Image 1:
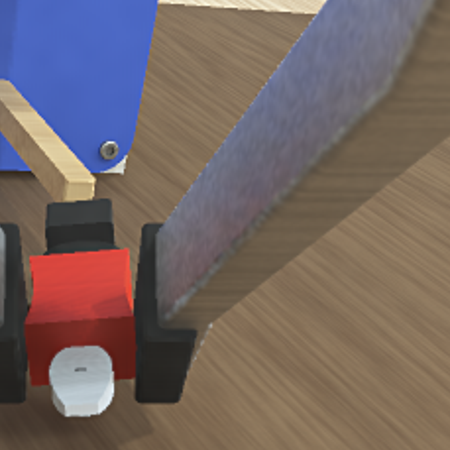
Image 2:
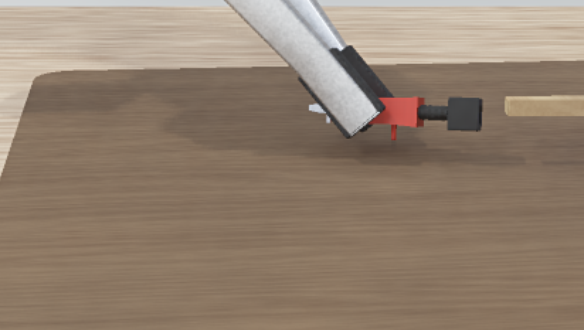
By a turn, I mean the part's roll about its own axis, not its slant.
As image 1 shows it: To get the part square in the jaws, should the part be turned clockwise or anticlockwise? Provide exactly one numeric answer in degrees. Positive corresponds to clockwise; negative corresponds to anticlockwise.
5
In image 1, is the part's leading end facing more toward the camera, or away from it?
away
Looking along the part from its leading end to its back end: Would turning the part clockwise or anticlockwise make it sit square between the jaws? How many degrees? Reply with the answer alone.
5° anticlockwise
